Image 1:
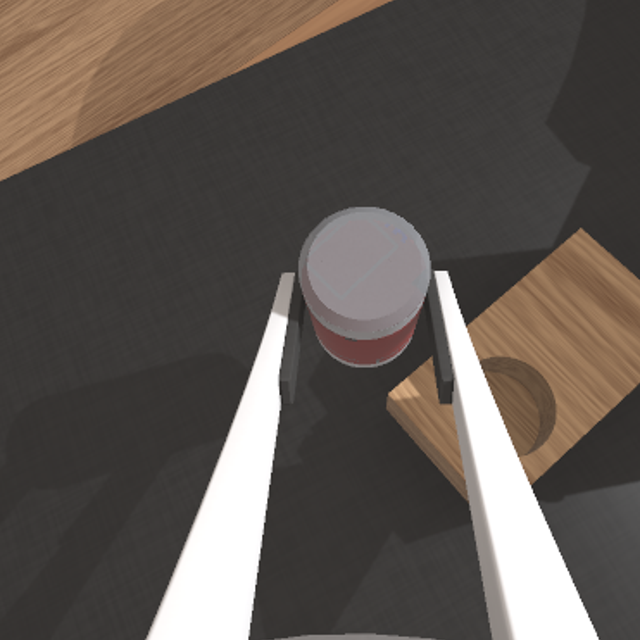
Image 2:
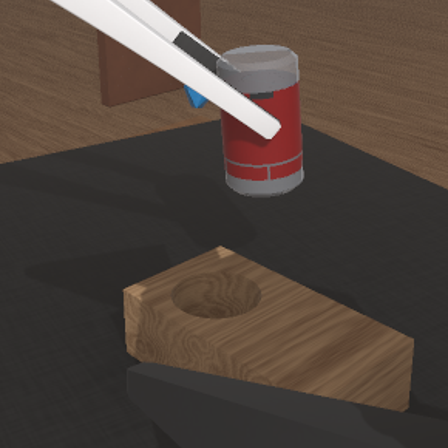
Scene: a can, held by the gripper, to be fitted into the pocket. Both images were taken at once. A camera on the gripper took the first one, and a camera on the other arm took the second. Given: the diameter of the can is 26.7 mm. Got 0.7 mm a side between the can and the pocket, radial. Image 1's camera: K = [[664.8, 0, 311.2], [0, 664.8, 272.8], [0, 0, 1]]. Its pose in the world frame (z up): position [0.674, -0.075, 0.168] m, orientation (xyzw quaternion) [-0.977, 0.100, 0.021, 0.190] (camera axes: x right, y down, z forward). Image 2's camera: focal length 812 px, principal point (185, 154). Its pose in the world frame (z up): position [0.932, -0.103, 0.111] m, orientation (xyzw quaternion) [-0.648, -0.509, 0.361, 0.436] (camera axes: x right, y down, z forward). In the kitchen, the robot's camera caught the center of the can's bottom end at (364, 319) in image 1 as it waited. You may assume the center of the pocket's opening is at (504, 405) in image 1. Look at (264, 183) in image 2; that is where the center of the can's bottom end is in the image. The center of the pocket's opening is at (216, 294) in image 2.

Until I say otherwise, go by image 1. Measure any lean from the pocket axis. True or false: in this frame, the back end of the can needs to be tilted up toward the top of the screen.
True
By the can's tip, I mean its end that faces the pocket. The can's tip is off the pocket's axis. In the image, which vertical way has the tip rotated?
Up
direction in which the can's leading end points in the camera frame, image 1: [0.08, 0.30, 0.95]
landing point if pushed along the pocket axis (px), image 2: (264, 236)
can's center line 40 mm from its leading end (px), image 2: (257, 71)
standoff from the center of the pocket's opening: 20.3 mm
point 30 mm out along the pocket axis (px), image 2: (215, 206)
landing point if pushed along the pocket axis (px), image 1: (364, 340)
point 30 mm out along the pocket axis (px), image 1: (528, 382)
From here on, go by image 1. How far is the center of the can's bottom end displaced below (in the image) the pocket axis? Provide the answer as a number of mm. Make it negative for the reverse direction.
-19.7
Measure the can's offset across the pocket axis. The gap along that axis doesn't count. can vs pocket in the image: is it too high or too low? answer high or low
high
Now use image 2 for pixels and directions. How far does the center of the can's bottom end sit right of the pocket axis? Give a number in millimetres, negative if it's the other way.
+15.9
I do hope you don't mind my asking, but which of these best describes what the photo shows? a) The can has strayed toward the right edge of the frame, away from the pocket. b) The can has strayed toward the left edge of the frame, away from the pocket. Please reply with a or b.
a
